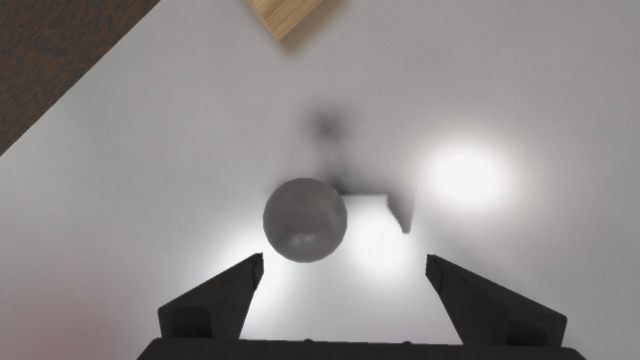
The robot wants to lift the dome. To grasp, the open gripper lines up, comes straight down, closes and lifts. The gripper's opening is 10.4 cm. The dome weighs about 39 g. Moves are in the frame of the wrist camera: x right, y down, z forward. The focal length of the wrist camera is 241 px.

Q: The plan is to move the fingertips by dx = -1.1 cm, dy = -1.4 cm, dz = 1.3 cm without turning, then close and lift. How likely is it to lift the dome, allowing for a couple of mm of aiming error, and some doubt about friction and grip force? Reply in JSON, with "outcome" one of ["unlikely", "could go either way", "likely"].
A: {"outcome": "could go either way"}

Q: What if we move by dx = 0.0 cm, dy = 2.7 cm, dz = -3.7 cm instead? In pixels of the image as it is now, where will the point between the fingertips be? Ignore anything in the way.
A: (351, 343)

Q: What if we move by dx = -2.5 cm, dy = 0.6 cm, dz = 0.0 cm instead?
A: (305, 272)
